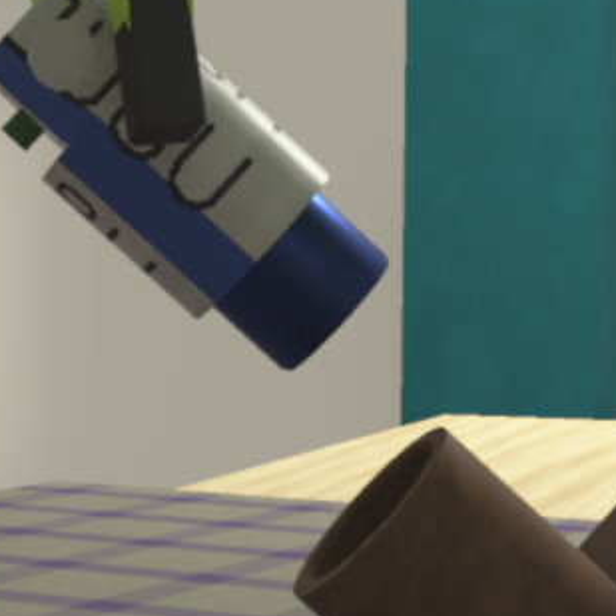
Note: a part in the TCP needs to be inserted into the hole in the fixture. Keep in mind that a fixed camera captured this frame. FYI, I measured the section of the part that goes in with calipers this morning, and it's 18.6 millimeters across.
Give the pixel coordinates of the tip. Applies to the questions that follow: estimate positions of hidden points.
(338, 316)
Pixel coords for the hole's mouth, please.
(369, 510)
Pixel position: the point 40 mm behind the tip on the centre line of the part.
(88, 87)
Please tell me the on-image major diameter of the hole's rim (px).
175 px
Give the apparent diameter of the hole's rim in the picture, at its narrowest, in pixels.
33 px
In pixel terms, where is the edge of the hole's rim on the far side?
(359, 497)
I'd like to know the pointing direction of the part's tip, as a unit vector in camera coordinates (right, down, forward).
[0.73, 0.67, 0.12]
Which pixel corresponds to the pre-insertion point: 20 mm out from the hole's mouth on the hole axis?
(244, 397)
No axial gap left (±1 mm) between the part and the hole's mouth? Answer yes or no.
No
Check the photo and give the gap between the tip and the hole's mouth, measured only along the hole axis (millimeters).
17.7 mm
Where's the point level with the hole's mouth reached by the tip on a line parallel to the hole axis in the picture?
(446, 415)
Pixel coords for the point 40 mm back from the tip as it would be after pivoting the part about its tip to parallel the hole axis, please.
(88, 87)
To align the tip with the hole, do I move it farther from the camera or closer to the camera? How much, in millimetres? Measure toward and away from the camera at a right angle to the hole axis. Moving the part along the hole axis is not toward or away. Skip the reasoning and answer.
Closer, 4.5 mm
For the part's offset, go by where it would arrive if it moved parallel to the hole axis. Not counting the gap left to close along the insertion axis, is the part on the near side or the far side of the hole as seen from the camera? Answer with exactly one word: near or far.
far
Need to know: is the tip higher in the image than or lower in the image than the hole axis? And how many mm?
Higher, 14.6 mm
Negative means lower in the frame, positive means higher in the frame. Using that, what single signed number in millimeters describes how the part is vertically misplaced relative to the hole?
+14.6 mm
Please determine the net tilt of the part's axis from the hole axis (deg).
0°
